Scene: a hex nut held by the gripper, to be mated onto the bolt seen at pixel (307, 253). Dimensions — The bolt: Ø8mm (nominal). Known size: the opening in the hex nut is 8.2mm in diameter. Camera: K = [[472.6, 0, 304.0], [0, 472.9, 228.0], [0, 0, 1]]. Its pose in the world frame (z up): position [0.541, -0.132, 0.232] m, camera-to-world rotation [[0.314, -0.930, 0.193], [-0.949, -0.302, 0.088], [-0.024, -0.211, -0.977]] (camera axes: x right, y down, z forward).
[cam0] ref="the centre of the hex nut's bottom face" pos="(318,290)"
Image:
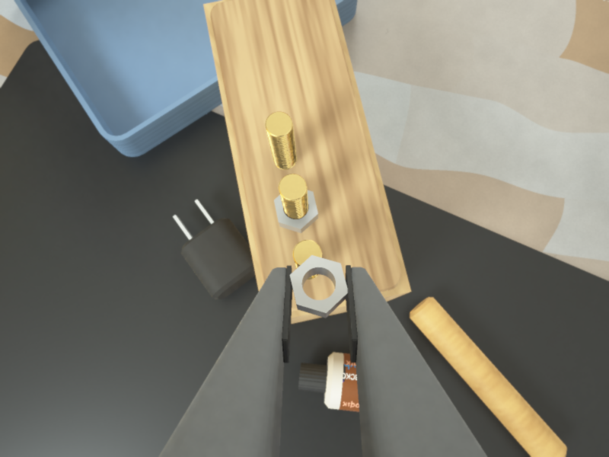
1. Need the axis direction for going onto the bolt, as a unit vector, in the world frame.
[0.00, 0.00, -1.00]
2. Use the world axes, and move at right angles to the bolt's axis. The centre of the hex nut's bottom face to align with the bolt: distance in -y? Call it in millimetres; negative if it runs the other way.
-5.9
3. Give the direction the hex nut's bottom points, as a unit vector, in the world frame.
[-0.14, -0.05, -0.99]
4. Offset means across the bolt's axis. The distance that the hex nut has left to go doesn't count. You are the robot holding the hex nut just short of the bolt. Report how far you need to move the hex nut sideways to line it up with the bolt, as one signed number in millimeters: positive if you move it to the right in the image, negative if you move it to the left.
-2.9 mm
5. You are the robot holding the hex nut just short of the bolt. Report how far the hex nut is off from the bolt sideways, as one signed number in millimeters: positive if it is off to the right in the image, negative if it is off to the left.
+2.9 mm
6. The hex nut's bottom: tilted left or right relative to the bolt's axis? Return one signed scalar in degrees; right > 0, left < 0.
0
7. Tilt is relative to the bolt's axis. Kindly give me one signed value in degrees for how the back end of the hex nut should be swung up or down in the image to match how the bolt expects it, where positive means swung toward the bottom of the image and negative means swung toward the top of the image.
+9°
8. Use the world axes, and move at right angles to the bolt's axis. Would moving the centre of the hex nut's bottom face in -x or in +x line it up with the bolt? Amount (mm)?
+x, 8.3 mm
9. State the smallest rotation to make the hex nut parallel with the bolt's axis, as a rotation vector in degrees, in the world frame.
[3, -8, 0]
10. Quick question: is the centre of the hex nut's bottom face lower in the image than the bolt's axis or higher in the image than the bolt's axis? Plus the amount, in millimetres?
Lower, 9.7 mm
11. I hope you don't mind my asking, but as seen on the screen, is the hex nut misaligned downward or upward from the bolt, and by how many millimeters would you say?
Downward, 9.7 mm
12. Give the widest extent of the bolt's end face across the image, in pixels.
29 px
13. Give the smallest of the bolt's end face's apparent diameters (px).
28 px
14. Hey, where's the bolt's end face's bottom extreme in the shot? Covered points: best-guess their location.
(307,268)
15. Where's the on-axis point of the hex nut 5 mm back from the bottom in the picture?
(318,285)
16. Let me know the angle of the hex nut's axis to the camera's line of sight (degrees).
13°
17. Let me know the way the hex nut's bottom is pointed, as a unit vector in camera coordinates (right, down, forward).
[0.02, 0.36, 0.93]
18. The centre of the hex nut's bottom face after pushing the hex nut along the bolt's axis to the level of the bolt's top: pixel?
(318,290)
